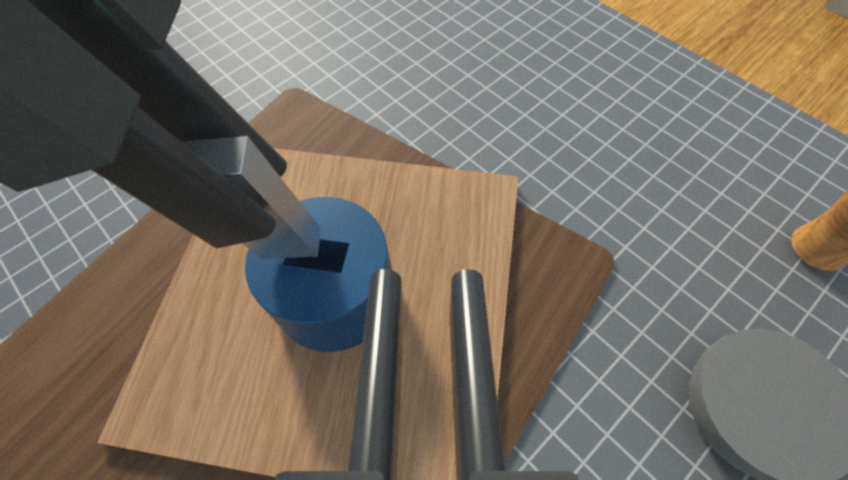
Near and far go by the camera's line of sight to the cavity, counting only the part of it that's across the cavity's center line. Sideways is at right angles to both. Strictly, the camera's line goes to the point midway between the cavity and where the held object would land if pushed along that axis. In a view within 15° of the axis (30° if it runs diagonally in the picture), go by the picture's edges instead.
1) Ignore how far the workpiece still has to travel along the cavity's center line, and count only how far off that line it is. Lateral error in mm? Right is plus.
-6 mm

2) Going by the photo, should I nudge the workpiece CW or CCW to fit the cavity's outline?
Nudge it 9° CW.

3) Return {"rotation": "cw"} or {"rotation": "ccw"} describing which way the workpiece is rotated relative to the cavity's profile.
{"rotation": "ccw"}

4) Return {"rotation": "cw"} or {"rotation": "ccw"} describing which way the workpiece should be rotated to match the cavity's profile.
{"rotation": "cw"}

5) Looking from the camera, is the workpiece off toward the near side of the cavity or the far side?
Far side

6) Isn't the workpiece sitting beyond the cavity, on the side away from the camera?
Yes

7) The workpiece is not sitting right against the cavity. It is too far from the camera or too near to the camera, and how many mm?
Too far from the camera, by 5 mm.

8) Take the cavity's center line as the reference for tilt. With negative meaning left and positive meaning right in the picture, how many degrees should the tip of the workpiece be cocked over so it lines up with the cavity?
-8°

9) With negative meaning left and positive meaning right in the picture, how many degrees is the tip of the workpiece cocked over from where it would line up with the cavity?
8°

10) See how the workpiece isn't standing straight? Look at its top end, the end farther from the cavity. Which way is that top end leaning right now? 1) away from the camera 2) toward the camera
2

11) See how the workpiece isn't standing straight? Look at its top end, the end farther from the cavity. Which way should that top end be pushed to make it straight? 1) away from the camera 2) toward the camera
1
